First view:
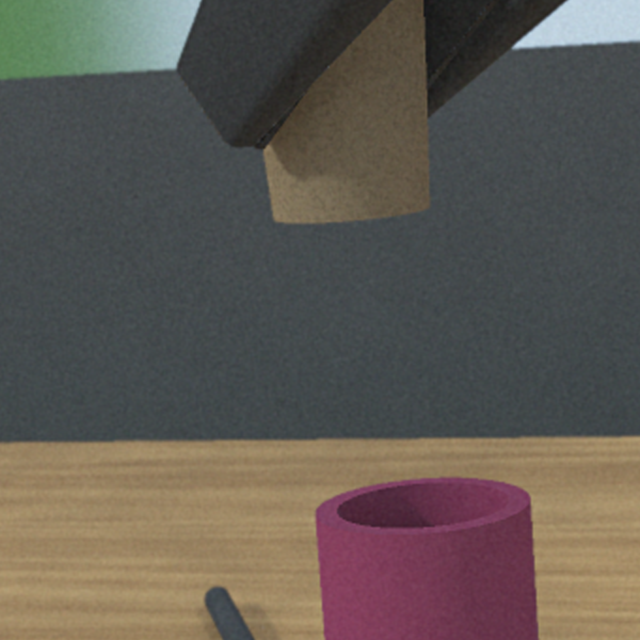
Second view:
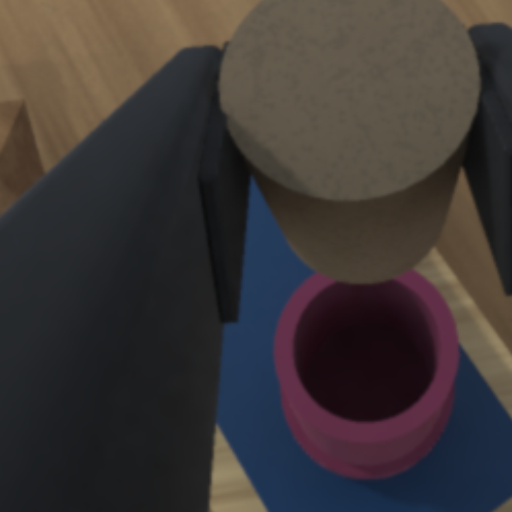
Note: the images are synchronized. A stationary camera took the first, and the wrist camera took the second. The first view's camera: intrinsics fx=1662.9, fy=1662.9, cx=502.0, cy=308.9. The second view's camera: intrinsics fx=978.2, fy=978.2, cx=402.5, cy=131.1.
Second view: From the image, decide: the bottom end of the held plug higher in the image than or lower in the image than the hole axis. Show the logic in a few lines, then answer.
Leading end at (362, 201), hole at (366, 346)
Gap along the axis ≈ 42.0 mm
Pushed straight in, it lands at (365, 285)
Its miss has a component of 60.5 px toward the top of the picture
Scale that way ≈ 5.82 px/mm
Offset = 60.5 / 5.82 = 10.4 mm
Final answer: Higher
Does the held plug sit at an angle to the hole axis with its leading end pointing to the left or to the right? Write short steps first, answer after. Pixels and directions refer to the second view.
Leading end at (362, 201)
30 mm back along its center line: (352, 103)
If it were straight, that would be at (360, 102)
The difference has a component of 7.8 px to the left
At about 9.54 px/mm, that's 7.8 / 9.54 = 0.8 mm
Its top leans asin(0.8 / 30) = 2° that way, so its leading end points to the right
Final answer: Right
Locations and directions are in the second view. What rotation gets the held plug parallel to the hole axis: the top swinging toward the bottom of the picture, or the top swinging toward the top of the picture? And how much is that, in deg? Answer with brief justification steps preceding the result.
Leading end at (362, 201)
30 mm back along its center line: (352, 103)
If it were straight, that would be at (360, 102)
The difference has a component of 0.6 px toward the bottom of the picture
At about 8.57 px/mm, that's 0.6 / 8.57 = 0.1 mm
Its top leans asin(0.1 / 30) = 0° that way
Final answer: 0 deg
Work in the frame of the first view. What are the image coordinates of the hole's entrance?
(423, 504)
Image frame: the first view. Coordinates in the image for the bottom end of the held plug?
(352, 212)
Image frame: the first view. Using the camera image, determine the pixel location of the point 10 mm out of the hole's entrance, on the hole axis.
(418, 436)
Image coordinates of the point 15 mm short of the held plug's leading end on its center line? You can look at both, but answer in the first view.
(342, 108)
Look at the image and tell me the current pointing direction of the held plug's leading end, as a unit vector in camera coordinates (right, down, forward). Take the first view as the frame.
[0.07, 0.98, 0.16]
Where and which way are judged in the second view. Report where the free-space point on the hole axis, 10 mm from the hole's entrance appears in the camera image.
(366, 333)
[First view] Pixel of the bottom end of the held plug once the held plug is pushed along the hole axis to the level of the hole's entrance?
(372, 495)
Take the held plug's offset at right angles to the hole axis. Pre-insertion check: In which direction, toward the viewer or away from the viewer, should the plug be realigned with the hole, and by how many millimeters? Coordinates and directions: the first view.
Toward the viewer, 7.4 mm
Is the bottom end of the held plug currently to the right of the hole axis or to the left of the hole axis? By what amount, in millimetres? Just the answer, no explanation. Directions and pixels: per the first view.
Left, 7.3 mm
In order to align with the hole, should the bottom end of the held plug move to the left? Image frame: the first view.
No
